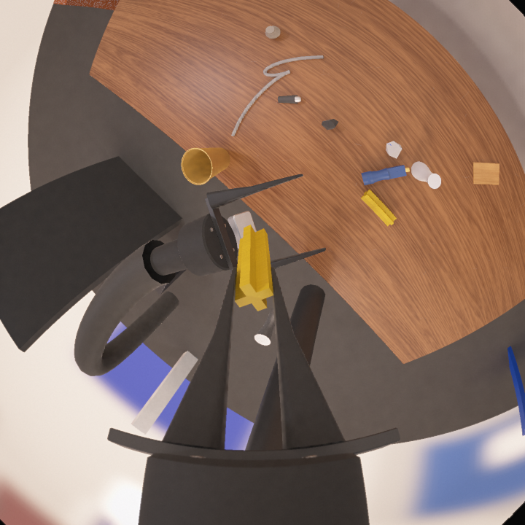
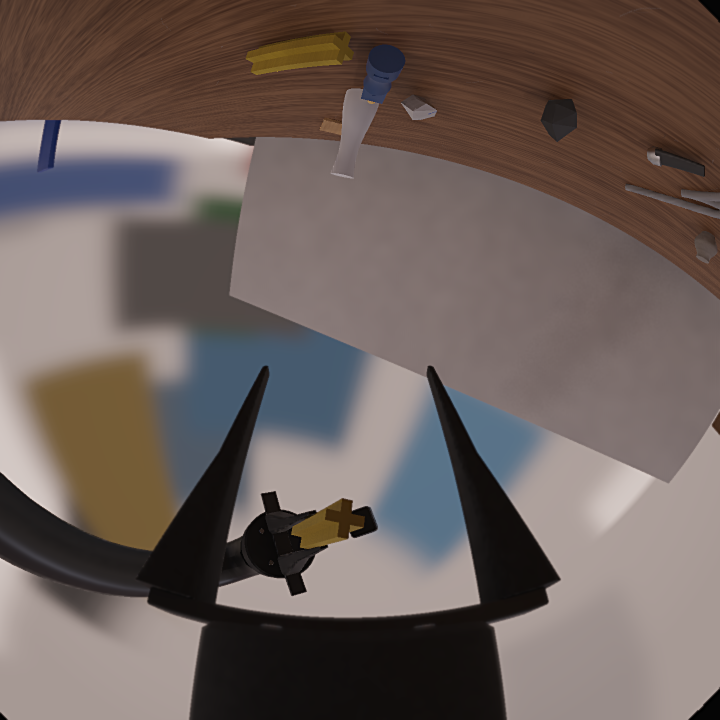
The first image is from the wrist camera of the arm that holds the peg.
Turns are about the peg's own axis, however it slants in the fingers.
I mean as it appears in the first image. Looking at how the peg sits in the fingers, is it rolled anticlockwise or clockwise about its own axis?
Anticlockwise
